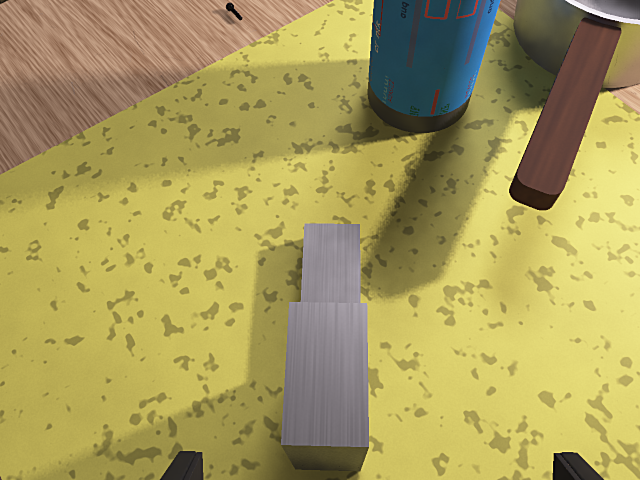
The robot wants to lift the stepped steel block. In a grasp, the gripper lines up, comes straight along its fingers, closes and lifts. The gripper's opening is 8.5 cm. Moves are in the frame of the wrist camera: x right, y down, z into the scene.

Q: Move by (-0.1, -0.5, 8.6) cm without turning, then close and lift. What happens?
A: It's held firmly, and lifts cleanly.

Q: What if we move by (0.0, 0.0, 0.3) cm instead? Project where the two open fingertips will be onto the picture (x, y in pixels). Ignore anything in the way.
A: (205, 471) and (547, 473)
